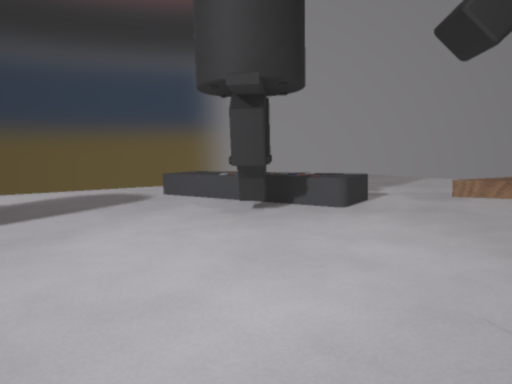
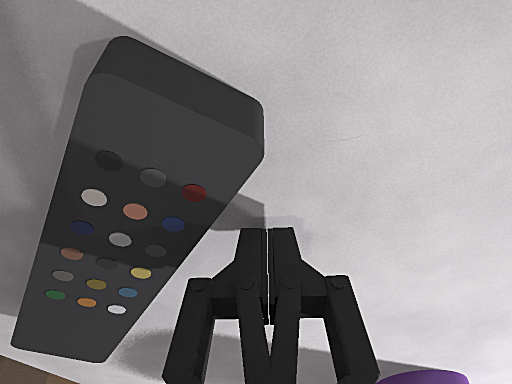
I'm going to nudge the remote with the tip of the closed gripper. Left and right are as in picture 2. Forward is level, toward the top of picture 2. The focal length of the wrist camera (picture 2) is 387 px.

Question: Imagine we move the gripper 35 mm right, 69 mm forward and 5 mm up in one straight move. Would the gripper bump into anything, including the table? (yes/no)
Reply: no

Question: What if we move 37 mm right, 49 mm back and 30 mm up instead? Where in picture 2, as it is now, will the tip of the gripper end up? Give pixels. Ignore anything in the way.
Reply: (355, 371)

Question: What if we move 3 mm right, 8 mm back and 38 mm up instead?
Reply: (279, 351)

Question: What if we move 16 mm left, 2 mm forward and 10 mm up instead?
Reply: (223, 259)
